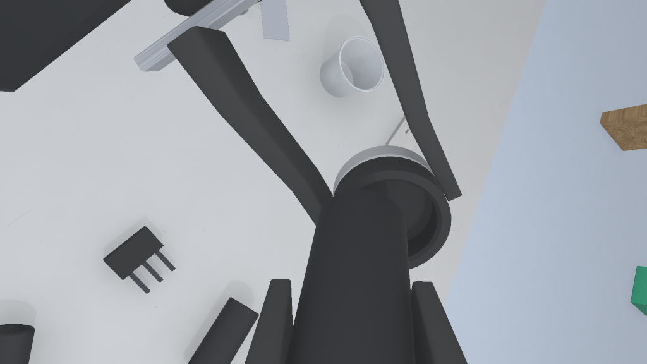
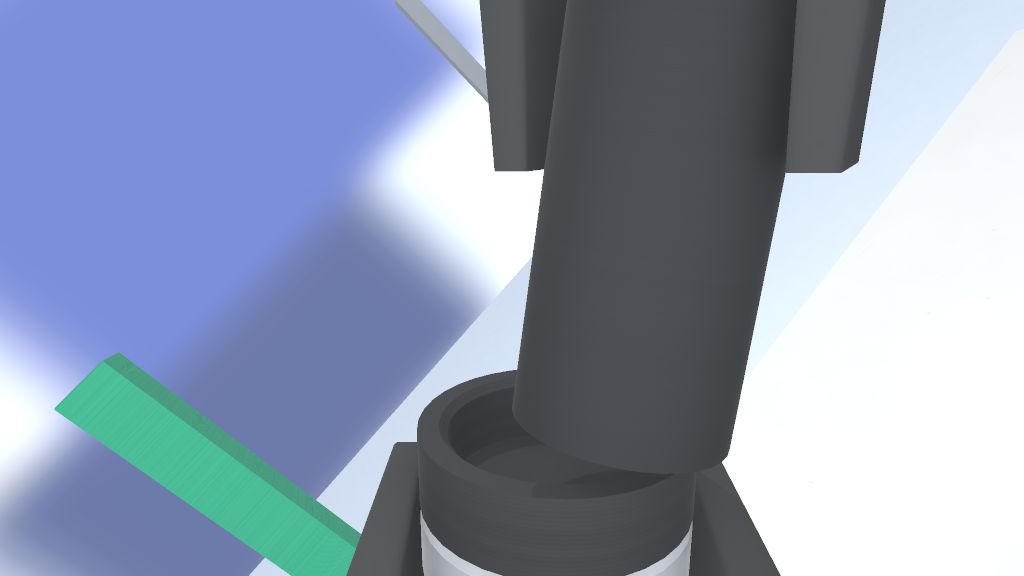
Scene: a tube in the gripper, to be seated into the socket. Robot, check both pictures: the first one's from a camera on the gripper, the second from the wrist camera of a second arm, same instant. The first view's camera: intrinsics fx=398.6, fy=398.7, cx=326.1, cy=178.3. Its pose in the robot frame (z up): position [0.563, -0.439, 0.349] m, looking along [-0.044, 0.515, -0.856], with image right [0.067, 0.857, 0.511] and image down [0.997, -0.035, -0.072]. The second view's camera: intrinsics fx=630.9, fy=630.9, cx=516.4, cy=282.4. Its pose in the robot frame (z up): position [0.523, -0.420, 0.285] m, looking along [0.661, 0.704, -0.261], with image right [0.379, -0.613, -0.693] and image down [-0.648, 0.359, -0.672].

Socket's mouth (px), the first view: (390, 224)
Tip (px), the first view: (361, 226)
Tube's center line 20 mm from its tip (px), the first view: (357, 269)
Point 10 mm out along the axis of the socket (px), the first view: (393, 241)
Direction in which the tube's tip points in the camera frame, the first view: [0.12, -0.54, 0.83]
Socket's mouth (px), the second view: (556, 419)
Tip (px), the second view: (618, 421)
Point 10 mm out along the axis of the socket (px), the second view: (557, 355)
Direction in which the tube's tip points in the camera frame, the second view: [-0.13, 0.98, 0.18]
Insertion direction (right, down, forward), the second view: [0.00, 0.97, 0.24]
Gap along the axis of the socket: 3 mm
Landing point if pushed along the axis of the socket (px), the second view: (617, 438)
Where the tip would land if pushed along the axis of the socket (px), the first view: (361, 221)
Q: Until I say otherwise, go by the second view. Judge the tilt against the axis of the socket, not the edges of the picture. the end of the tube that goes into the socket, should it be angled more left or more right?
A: right
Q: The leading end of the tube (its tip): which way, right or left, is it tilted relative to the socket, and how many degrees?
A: Left, 7°
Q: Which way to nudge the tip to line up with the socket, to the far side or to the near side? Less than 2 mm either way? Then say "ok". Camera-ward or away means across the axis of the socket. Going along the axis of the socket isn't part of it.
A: Far side
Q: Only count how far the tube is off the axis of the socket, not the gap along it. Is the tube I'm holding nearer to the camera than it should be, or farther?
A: It's nearer than it should be.
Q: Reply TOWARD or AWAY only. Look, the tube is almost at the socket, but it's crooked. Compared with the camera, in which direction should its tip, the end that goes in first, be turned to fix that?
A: AWAY
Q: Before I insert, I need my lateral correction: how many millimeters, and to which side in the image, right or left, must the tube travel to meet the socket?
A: 9 mm, left
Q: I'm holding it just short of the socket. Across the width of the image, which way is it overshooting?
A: To the right.
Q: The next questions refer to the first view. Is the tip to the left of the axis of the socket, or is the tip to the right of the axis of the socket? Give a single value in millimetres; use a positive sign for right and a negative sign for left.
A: -10
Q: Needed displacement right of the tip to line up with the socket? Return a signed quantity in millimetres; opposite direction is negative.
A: 10
